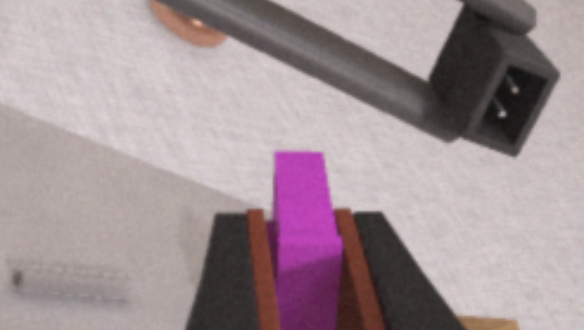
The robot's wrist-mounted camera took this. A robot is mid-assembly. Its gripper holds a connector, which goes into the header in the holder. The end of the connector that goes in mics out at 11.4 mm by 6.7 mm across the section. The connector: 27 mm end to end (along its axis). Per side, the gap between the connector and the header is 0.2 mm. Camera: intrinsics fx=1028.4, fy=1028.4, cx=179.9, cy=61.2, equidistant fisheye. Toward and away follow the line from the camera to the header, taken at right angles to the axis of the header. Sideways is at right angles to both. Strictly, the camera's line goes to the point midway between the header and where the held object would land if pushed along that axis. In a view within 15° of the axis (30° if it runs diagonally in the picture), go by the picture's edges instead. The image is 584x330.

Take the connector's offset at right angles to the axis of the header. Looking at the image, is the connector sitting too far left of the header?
Yes
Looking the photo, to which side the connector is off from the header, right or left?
Left
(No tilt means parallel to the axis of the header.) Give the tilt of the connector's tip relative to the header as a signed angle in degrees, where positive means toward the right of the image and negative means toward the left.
+2°
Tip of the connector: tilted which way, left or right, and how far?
2° to the right
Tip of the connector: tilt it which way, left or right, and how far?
2° to the left
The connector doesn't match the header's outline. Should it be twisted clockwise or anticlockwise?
clockwise
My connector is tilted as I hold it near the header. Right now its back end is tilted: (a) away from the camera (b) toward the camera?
b
